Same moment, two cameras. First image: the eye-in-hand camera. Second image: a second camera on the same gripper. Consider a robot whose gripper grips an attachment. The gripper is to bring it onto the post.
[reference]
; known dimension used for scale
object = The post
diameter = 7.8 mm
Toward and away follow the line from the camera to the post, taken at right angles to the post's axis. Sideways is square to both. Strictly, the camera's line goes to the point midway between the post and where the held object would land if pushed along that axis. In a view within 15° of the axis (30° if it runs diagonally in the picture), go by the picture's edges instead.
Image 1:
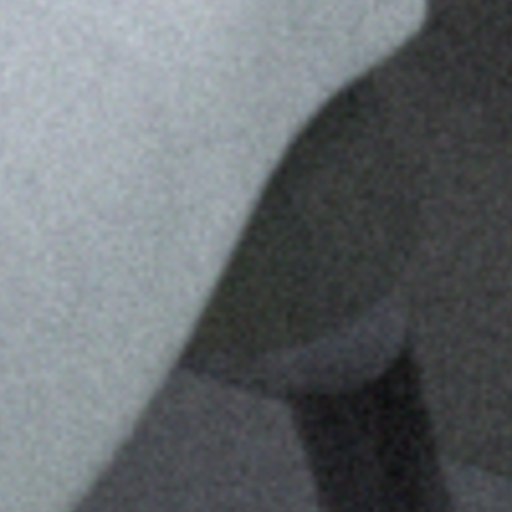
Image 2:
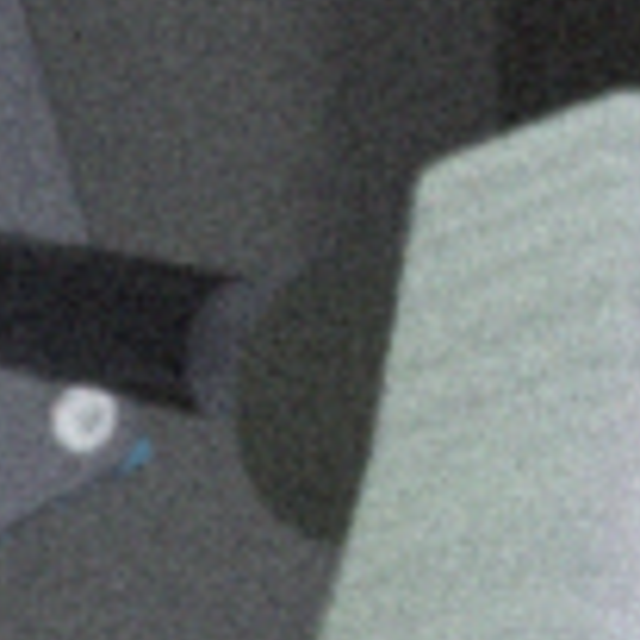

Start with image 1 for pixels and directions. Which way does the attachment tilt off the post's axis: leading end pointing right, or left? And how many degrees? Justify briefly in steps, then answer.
Leading end at (300, 246)
10 mm back along its center line: (243, 132)
If it were straight, that would be at (267, 131)
The difference has a component of 23.0 px left
At about 19.59 px/mm, that's 23.0 / 19.59 = 1.2 mm
Its tail end leans asin(1.2 / 10) = 7° that way, so its leading end points right
So: Right, 7°
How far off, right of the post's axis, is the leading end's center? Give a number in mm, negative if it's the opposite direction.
-0.7
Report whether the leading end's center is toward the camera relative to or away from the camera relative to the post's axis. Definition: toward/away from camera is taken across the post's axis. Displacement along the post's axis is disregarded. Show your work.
Image 1: leading end at (300, 246), post at (339, 337)
Image 2: leading end at (355, 400), post at (247, 352)
Let g be the gap along the axis, d the offset away from image 1's camera, and s the offset to the right in image 1
s ≈ -0.7 mm
In image 1 it looks 5.5 mm out along the axis: 0.61 g + 0.79 d = 5.5
In image 2 it looks 1.1 mm across the axis (down is positive): -0.98 d + 0.19 s = 1.1
Solving: g = 10.6 mm, d = -1.3 mm
So: Toward
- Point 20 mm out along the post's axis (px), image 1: (278, 117)
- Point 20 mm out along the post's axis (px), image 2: (499, 407)
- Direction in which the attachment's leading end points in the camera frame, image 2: [-0.66, 0.06, 0.75]
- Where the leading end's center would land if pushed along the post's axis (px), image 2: (228, 371)
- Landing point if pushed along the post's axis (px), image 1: (332, 358)
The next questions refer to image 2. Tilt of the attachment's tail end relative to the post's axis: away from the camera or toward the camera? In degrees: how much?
Toward, 6°
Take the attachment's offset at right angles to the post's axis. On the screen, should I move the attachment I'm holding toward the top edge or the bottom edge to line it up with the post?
top
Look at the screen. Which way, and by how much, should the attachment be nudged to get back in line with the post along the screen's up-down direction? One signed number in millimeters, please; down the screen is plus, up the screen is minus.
-1.1 mm
